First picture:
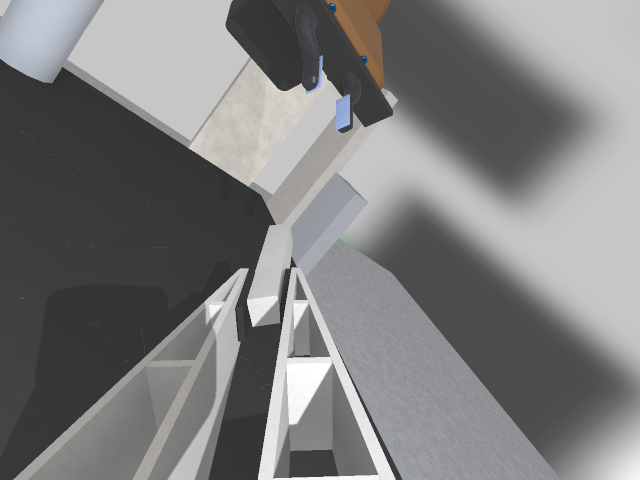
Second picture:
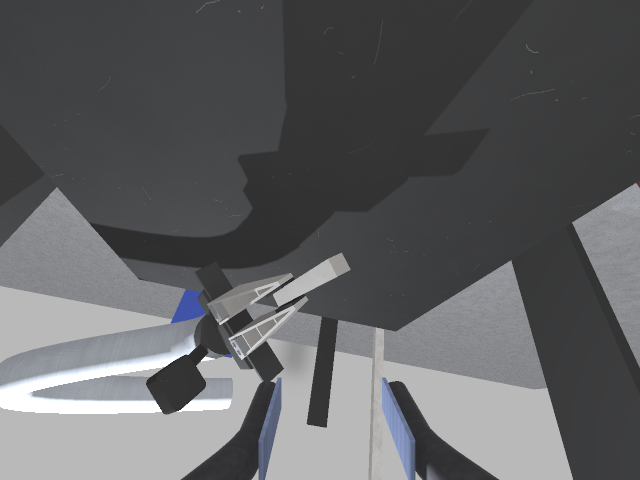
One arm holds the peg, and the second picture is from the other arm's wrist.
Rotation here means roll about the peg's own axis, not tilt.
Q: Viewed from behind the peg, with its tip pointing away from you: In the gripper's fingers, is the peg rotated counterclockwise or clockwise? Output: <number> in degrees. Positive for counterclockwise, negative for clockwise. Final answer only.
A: +8

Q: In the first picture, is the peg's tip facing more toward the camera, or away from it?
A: away

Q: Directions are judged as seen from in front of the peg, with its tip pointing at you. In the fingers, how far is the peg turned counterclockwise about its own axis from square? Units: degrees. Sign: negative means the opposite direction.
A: -8
